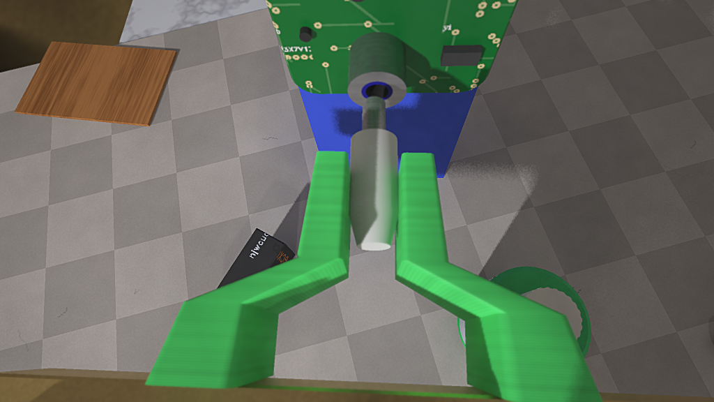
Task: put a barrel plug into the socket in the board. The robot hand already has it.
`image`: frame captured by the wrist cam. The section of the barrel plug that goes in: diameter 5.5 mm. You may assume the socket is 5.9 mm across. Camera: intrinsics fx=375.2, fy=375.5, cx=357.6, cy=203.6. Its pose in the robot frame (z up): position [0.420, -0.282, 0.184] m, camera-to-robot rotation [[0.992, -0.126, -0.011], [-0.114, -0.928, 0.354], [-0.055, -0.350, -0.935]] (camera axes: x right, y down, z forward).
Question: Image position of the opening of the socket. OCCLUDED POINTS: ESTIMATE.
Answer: [377, 91]

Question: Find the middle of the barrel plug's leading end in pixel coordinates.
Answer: [374, 100]

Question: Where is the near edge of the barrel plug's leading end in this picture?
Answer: [374, 95]

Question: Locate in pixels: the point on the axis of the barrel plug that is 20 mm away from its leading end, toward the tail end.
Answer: [373, 176]

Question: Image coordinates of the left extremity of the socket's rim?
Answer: [365, 91]

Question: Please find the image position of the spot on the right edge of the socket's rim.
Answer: [388, 91]

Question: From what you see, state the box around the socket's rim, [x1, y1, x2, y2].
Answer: [365, 84, 388, 98]

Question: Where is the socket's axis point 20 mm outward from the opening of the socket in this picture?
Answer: [376, 162]

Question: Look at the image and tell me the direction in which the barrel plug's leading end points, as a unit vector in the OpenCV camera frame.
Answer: [0.02, -0.94, 0.35]

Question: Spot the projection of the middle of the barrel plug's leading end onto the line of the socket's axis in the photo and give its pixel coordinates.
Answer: [376, 108]

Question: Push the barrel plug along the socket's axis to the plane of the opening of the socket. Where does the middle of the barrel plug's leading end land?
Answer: [374, 83]

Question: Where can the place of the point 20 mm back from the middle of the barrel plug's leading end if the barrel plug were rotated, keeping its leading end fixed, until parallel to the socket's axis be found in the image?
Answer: [372, 176]

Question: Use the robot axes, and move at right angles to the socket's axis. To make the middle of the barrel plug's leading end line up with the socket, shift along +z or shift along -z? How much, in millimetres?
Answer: 3 mm -z

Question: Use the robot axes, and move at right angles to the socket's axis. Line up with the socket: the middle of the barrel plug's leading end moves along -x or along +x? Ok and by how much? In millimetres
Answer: 1 mm +x

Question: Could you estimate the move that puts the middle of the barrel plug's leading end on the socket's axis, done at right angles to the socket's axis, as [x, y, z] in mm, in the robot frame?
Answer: [0.6, -0.1, -3.3]

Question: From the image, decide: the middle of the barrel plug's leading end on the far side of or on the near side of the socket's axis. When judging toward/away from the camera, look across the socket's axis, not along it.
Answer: Near side

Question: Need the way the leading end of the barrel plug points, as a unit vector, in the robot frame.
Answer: [0.13, 0.99, 0.00]

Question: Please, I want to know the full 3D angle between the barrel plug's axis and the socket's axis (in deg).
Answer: 1
